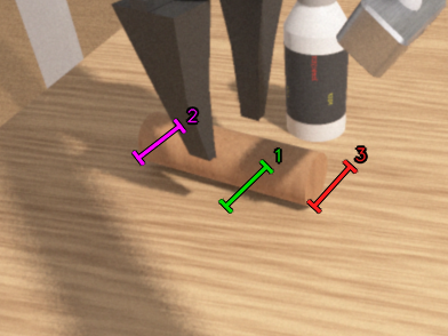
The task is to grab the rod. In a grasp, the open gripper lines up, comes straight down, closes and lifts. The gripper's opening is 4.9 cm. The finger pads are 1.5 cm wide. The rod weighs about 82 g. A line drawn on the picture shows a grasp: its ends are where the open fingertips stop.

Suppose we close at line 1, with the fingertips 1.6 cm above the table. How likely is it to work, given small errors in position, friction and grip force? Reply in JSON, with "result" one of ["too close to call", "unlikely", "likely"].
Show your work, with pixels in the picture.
Open fingertips: (225, 206) and (266, 166)
Way in: a finger hits the rod at (274, 144).
Answer: {"result": "unlikely"}
